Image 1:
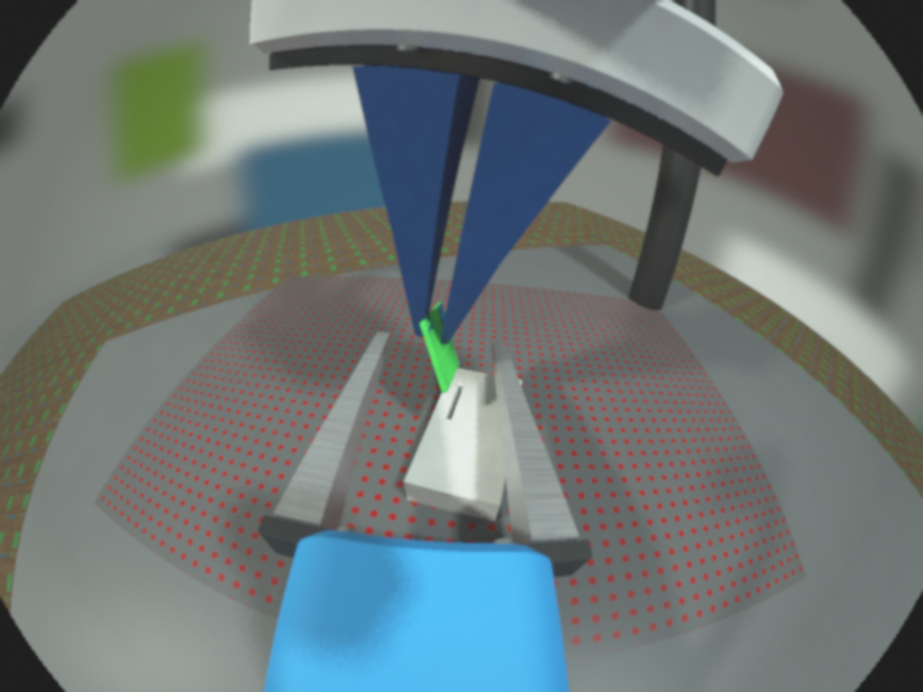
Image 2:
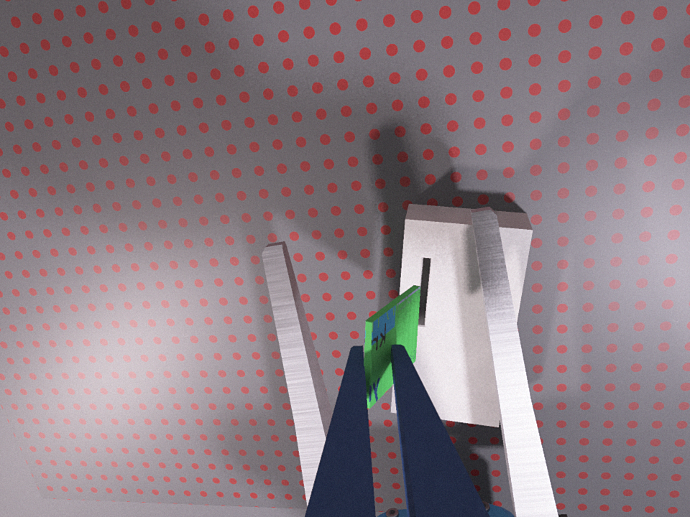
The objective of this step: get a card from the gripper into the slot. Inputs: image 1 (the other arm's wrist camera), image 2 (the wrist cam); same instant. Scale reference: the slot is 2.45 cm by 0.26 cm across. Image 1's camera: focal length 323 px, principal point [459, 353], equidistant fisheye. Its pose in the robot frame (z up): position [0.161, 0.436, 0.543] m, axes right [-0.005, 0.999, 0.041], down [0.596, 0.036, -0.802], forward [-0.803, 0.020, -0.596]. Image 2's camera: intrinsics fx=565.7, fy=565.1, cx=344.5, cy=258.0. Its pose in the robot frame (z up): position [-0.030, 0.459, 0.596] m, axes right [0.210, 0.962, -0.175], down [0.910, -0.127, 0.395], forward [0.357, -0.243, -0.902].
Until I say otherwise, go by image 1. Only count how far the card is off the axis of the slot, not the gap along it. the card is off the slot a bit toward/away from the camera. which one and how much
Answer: toward, 1.8 mm

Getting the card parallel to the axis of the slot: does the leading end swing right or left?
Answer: Left

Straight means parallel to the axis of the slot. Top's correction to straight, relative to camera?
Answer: 11° toward the camera.

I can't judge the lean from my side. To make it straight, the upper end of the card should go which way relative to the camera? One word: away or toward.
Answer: toward

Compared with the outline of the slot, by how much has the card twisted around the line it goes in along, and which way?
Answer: Anticlockwise, 3°.

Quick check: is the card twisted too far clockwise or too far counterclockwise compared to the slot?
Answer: counterclockwise

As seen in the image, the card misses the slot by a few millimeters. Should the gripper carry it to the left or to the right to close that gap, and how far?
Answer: To the right, 2.1 mm
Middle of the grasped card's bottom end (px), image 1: [451, 378]
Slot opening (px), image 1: [455, 401]
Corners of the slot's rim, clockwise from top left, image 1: [459, 384], [463, 385], [451, 419], [445, 418]
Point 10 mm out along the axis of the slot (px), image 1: [456, 385]
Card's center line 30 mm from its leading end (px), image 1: [433, 316]
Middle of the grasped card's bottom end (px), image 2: [415, 323]
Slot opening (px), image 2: [423, 292]
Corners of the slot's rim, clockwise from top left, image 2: [422, 257], [431, 258], [424, 326], [416, 325]
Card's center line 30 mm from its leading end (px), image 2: [370, 362]
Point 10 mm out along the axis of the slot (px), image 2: [422, 307]
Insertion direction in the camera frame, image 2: [0.18, -0.39, 0.90]
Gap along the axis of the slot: 16.2 mm
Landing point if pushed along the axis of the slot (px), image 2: [418, 298]
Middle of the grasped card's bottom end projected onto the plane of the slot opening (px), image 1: [451, 403]
